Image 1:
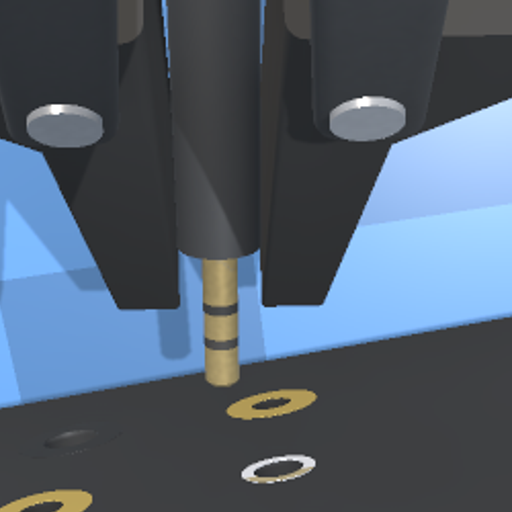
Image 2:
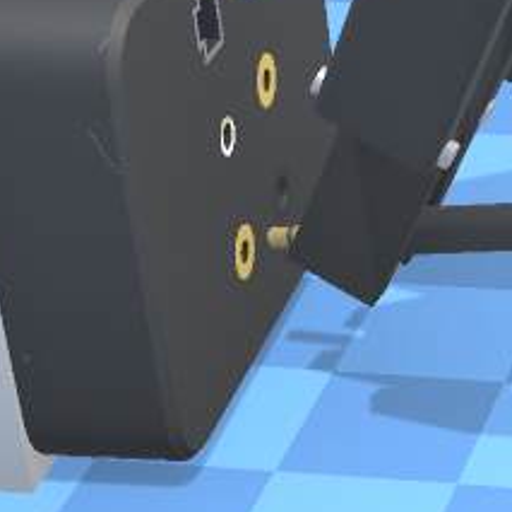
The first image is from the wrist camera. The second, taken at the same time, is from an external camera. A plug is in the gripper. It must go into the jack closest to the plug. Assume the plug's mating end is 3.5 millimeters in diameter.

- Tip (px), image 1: (222, 382)
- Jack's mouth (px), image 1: (271, 403)
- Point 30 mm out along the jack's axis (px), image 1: (219, 89)
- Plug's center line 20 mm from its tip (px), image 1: (217, 180)
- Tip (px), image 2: (270, 237)
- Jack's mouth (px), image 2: (244, 251)
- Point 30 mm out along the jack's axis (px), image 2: (415, 258)
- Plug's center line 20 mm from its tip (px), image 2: (373, 232)
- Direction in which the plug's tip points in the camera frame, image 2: [-0.96, 0.04, 0.29]
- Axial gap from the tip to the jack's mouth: 3.2 mm
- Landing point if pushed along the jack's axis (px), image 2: (252, 236)
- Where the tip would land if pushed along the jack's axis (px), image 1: (227, 412)
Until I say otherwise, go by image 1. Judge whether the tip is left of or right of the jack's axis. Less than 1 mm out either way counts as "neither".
Left
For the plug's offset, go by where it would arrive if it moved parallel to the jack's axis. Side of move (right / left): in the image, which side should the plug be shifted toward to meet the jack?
Right
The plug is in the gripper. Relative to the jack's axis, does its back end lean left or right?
Right
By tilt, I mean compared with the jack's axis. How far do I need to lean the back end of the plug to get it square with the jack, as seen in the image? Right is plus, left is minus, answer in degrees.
-9°
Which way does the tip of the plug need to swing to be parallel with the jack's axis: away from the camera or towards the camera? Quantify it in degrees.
Towards, 11 degrees
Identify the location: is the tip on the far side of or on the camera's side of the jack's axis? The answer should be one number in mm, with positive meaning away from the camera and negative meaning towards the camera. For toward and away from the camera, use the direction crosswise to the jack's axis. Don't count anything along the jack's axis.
-0.2
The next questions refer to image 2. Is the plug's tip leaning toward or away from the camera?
It's leaning away from the camera.
